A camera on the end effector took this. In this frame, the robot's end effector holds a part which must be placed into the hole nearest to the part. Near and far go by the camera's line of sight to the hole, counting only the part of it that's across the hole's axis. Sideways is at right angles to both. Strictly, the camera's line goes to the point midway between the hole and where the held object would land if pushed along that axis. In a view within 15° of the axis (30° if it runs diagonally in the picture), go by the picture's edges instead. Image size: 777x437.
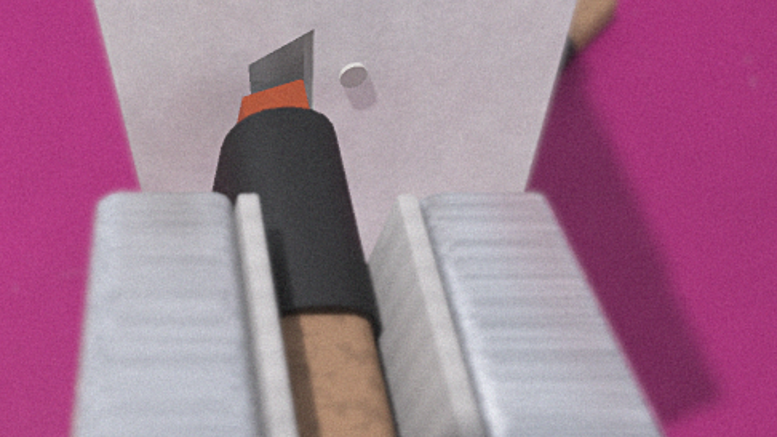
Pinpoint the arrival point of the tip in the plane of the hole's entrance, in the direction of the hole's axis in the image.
[254, 91]
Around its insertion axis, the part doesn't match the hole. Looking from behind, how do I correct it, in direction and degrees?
Counter-clockwise by 15°
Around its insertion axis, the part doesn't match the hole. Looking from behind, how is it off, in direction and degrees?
Clockwise by 15°
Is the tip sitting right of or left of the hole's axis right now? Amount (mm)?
2 mm left
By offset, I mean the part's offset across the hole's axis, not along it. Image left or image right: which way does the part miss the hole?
Image left
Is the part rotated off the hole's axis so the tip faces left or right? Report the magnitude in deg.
1° right
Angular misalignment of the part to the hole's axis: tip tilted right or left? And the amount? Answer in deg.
1° right
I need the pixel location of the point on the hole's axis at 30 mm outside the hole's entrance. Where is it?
[361, 435]
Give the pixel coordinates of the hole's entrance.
[282, 88]
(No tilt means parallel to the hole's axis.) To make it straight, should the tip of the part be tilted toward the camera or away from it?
The tip should be tilted 2° toward the camera.
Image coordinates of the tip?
[261, 125]
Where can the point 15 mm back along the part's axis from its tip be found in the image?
[289, 282]
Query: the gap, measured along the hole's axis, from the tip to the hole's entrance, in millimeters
4
